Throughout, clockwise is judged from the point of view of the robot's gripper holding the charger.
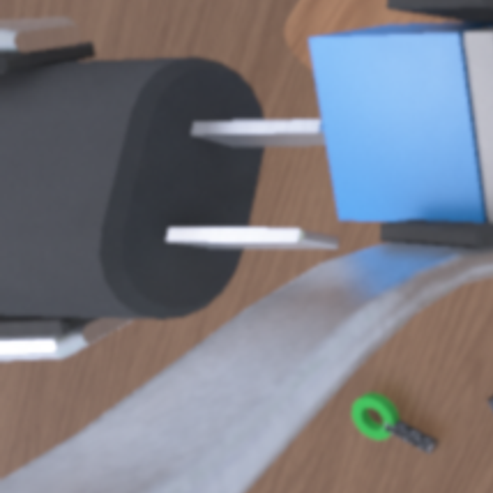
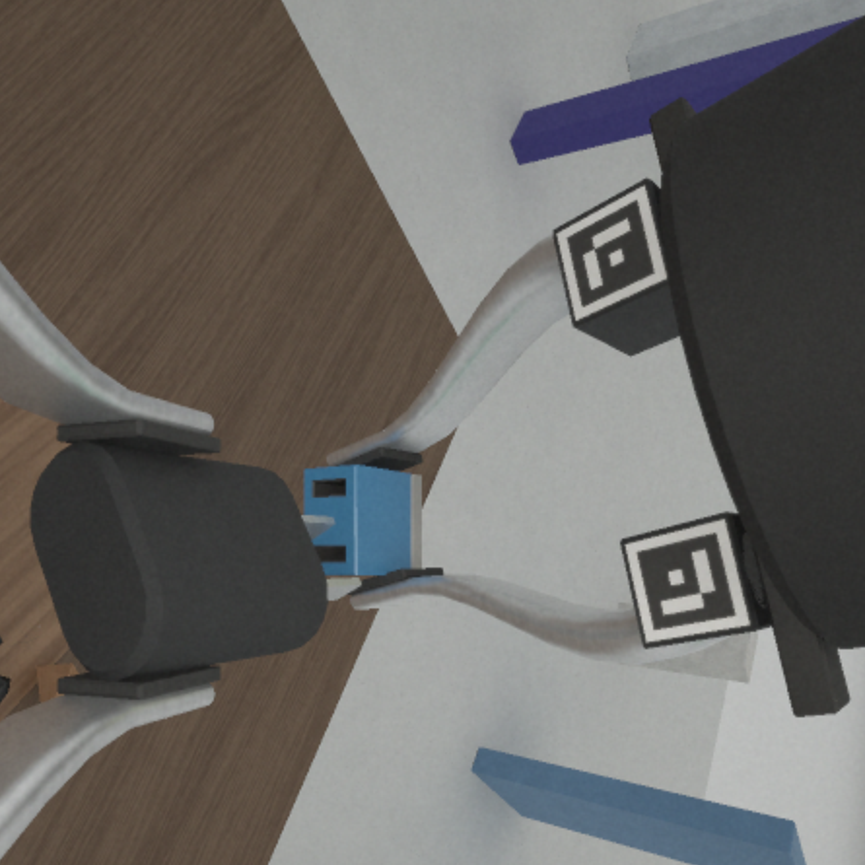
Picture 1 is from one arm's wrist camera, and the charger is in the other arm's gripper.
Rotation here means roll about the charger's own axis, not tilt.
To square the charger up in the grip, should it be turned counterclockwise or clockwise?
Clockwise
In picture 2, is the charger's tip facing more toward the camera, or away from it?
Away
